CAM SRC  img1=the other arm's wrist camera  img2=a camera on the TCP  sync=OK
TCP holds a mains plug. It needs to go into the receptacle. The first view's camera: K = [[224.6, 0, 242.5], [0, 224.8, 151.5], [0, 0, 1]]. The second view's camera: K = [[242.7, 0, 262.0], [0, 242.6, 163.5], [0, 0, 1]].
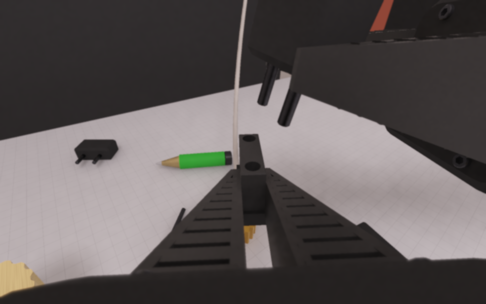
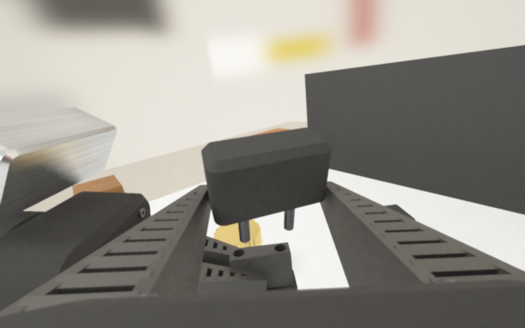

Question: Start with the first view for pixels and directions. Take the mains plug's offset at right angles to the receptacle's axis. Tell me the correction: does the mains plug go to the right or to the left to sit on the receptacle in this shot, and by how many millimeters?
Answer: To the left, 7.1 millimeters
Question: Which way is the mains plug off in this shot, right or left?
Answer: It's off to the right.
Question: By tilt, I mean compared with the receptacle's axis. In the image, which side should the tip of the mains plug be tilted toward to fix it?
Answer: Right
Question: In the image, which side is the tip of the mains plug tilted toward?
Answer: Left
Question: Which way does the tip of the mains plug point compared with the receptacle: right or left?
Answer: Left
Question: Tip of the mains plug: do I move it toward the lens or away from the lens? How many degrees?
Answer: Away from the lens, 6°
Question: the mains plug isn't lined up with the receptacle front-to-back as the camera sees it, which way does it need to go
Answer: forward, toward the camera
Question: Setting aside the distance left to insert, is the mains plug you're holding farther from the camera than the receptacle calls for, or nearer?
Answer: Farther
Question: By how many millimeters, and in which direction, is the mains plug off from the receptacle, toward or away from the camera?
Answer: 5.2 mm away from the camera
